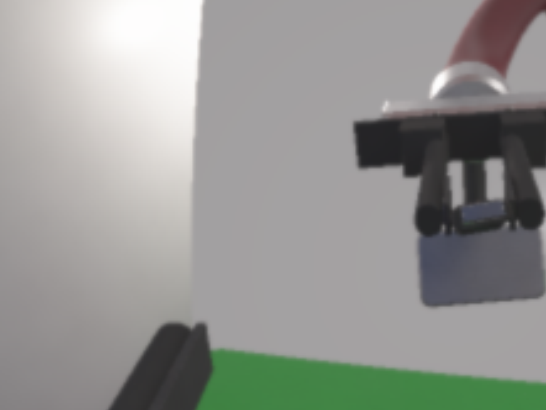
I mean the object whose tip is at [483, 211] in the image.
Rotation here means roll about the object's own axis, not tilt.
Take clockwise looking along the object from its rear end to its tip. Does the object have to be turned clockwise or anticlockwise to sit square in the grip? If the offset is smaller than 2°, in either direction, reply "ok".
Anticlockwise
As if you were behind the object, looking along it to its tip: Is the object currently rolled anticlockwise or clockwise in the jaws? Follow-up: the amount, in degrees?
Clockwise, 6°
